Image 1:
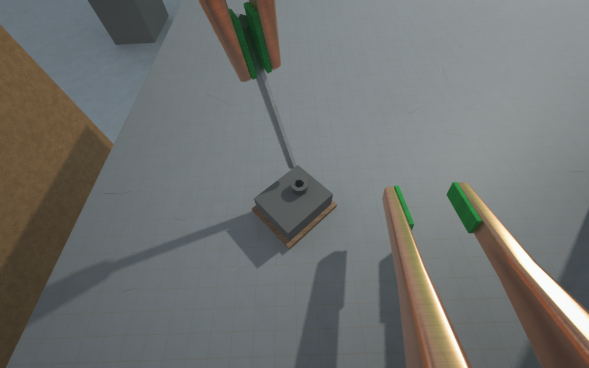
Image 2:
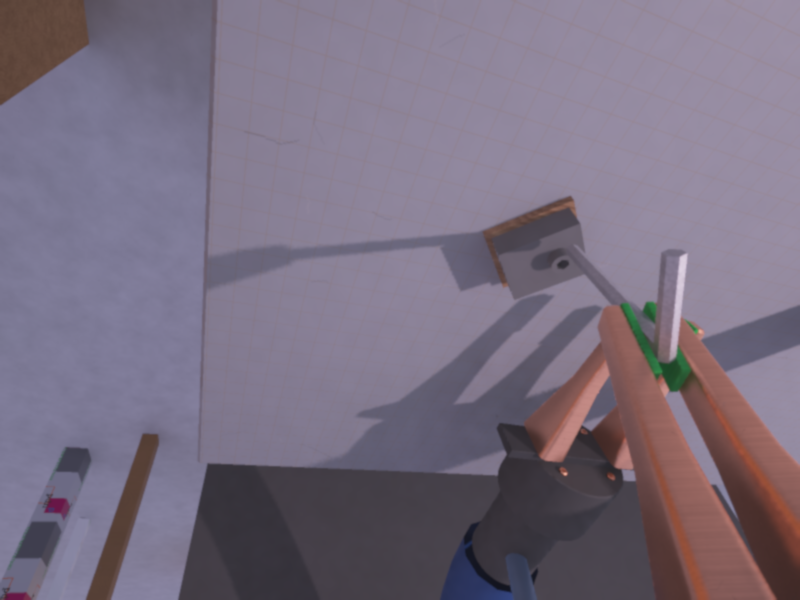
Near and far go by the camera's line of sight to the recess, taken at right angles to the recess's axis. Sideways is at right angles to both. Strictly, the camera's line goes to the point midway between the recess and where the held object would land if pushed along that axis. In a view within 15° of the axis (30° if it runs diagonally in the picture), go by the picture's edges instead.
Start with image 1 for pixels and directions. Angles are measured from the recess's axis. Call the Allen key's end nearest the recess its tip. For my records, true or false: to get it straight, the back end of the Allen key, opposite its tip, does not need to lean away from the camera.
True

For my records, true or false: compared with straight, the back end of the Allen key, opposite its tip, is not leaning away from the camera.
False

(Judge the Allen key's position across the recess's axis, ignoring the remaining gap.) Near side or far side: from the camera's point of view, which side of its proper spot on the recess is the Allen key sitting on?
Far side

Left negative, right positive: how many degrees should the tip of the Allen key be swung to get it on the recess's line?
-12°

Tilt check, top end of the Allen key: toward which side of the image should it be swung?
Right

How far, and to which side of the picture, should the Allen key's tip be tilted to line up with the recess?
12° to the left

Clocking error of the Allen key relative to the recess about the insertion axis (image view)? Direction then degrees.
CW 14 deg

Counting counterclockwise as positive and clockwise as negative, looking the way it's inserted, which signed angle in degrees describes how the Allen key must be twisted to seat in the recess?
14°

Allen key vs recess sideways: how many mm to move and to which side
3.7 mm, right
